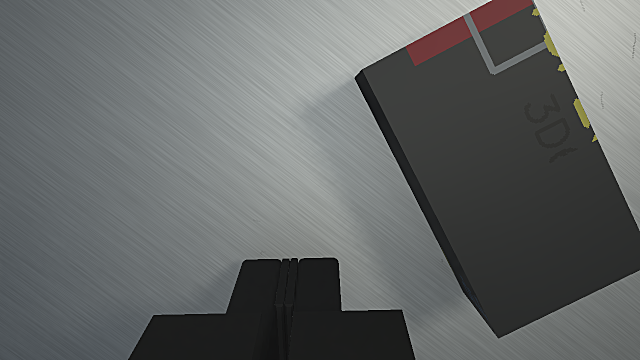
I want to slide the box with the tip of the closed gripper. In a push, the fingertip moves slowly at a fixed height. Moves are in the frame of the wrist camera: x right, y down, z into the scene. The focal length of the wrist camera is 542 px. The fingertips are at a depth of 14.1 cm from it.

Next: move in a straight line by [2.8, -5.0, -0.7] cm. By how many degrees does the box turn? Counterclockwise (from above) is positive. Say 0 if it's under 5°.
-28

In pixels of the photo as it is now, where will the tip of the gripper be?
[405, 89]
